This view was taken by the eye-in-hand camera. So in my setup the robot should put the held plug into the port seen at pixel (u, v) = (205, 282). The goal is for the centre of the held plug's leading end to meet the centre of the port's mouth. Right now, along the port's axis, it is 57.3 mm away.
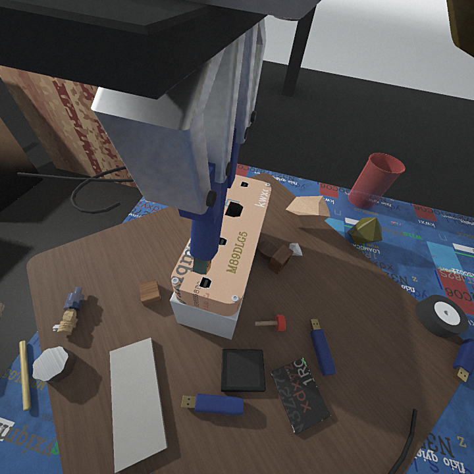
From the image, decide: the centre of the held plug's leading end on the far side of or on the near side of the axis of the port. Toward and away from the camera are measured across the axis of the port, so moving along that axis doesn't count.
Near side
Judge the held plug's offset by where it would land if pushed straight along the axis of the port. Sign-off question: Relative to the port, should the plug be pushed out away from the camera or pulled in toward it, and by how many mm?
Out away from the camera, 21.0 mm
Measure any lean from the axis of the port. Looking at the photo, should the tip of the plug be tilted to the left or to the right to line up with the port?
To the right.
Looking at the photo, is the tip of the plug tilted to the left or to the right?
To the left.
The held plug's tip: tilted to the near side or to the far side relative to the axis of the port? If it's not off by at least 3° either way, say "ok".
Near side
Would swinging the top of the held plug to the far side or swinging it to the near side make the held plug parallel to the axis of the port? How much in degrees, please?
16° to the near side
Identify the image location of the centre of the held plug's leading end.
(202, 269)
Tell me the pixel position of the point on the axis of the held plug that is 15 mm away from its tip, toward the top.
(204, 247)
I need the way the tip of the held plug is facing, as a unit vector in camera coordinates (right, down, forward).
[-0.17, 0.82, 0.55]
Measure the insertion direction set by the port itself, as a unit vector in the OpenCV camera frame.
[-0.10, 0.62, 0.78]
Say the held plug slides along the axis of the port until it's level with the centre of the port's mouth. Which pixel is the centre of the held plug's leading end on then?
(204, 309)
